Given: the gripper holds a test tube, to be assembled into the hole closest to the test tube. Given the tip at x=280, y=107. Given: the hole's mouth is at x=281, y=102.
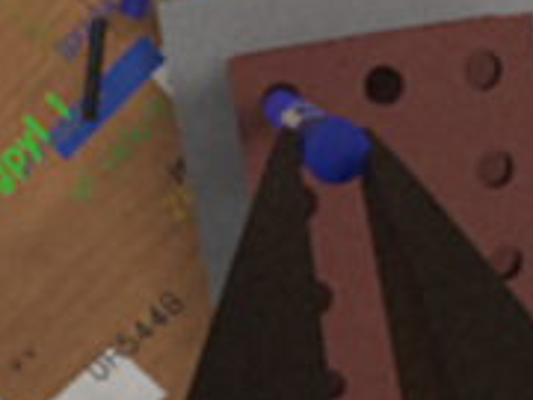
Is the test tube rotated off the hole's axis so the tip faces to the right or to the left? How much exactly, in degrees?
6 degrees left

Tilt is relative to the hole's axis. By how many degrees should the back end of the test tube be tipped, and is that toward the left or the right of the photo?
6°, toward the left.

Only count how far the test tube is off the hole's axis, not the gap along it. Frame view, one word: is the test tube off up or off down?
down

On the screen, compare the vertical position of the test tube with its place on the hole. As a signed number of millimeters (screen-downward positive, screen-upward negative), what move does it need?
-1.4 mm

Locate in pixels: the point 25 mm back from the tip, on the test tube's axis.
x=292, y=117

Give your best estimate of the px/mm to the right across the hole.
3.4

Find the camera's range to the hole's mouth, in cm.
23.5 cm

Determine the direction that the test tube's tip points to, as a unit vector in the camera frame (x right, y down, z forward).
[-0.09, -0.15, 0.98]

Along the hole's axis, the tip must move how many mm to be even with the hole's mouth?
Unclear when looking along the axis: probably 0 to 9 mm. A side view would help.

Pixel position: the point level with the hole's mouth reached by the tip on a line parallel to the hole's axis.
x=280, y=107

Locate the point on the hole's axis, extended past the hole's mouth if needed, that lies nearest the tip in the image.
x=282, y=103
